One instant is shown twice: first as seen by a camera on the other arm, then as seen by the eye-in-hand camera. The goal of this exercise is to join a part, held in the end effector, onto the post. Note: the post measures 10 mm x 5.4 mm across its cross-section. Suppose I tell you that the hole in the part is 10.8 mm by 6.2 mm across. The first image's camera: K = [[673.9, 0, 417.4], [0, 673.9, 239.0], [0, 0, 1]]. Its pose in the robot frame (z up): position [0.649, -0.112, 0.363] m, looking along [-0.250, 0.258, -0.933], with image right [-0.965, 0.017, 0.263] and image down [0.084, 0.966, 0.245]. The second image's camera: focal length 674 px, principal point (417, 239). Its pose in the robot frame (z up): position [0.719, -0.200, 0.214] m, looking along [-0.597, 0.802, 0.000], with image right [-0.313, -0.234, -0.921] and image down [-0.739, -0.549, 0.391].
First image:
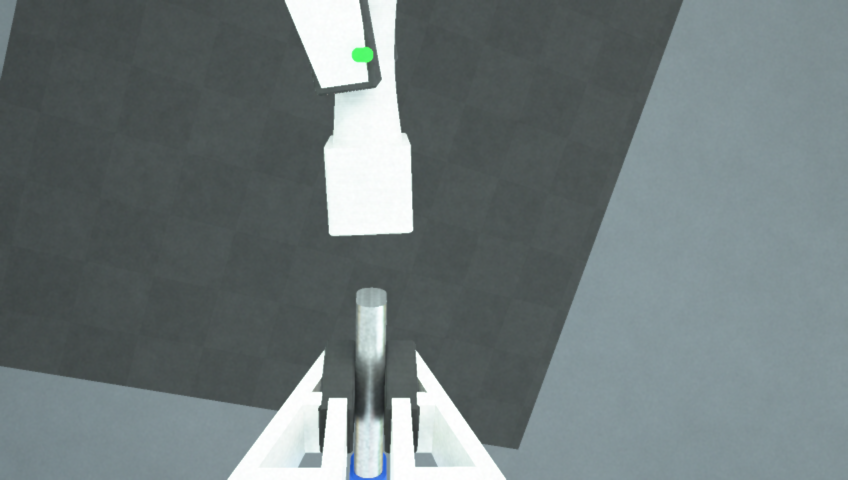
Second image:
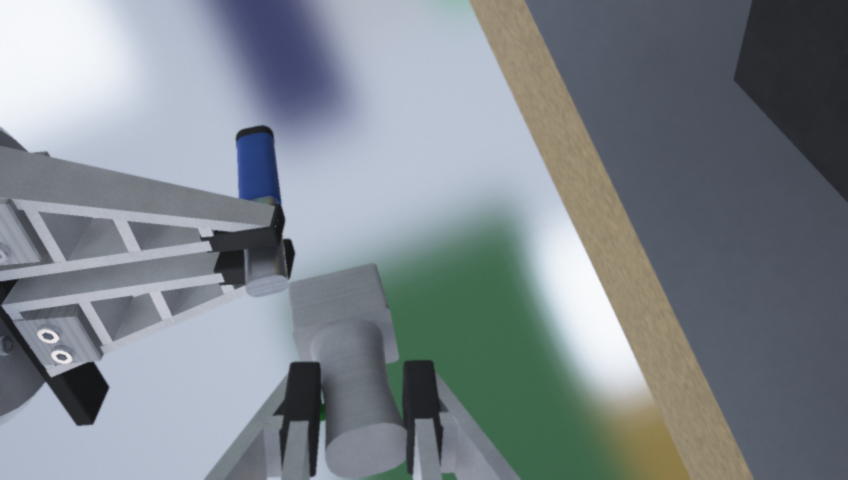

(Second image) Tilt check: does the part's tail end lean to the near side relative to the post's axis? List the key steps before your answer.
If it were straight, the part would be seen about 42° from end-on
It's seen about 39° from end-on
Its tail end leans 42 - 39 = 3° to the near side, so its leading end points to the far side
Answer: yes

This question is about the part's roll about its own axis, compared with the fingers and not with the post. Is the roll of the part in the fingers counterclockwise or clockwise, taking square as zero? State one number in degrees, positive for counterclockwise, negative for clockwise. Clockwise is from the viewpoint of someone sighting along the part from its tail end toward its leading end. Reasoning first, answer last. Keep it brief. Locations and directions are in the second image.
Across its leading end, its midline runs from (294, 308) to (381, 288)
Square in the fingers, that would run from (293, 302) to (381, 293)
So it's rolled about 10° counterclockwise
Answer: 10

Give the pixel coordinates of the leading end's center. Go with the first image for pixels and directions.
(371, 221)

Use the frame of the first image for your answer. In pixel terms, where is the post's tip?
(371, 297)

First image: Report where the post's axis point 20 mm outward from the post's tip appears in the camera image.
(373, 186)

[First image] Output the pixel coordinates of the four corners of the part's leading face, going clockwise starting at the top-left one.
(335, 211), (408, 208), (413, 233), (328, 236)

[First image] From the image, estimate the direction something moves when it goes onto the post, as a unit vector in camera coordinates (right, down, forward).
[-0.04, 0.96, 0.27]

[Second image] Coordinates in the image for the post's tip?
(267, 286)

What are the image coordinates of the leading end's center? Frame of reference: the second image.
(337, 298)

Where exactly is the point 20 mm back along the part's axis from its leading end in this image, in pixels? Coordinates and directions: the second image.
(350, 359)

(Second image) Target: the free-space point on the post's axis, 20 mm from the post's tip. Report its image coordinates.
(272, 347)

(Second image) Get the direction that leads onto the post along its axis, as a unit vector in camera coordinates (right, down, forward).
[-0.23, -0.59, 0.77]

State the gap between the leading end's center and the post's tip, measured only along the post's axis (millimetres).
10.0

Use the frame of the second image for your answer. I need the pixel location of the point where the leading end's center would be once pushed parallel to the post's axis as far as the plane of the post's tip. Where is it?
(332, 270)

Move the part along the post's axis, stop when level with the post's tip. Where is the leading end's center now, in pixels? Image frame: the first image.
(370, 269)

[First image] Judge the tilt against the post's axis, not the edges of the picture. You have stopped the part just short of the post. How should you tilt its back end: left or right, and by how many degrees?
Right, 3°

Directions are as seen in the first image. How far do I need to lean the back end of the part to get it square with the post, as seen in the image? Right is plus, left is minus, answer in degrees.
3°

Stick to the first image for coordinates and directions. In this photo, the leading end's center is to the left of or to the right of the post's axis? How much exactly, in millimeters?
0.2 mm left
